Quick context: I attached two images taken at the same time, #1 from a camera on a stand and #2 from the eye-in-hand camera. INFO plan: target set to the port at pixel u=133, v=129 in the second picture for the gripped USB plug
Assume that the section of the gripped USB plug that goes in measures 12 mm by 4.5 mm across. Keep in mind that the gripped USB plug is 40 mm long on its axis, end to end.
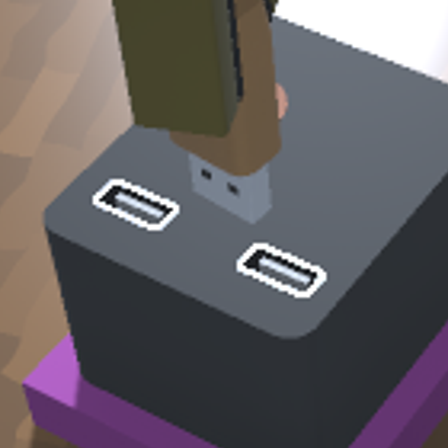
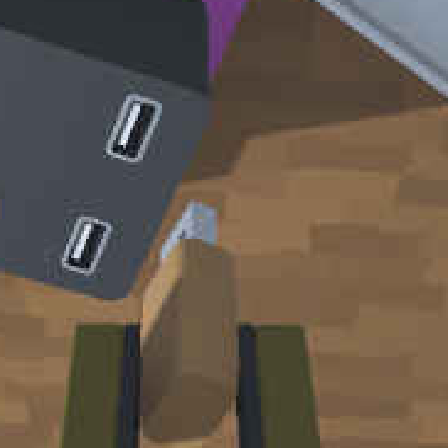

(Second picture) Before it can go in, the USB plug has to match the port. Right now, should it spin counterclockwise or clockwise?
counterclockwise
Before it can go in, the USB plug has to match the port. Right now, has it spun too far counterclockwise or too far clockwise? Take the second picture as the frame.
clockwise
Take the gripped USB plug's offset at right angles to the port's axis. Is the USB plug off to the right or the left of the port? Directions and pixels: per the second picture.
It's off to the right.
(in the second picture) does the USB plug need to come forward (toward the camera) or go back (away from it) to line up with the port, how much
forward, 3 mm
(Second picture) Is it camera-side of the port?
No.
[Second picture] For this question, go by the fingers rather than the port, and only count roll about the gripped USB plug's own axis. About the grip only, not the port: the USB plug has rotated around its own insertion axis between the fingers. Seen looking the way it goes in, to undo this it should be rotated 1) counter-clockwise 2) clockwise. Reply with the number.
1
